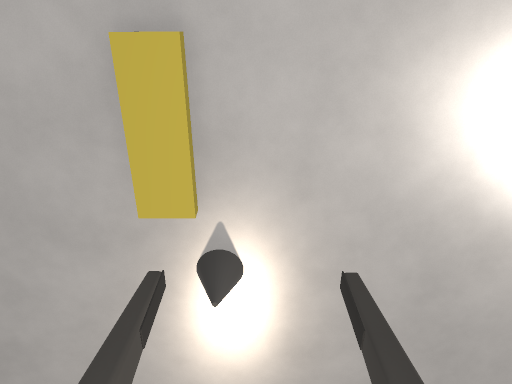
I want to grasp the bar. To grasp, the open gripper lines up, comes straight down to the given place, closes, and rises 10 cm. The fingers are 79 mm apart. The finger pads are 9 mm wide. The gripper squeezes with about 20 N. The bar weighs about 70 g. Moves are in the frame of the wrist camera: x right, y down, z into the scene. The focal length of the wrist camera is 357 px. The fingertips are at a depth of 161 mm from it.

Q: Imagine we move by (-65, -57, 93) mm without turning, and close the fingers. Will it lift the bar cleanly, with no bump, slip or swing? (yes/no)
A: no
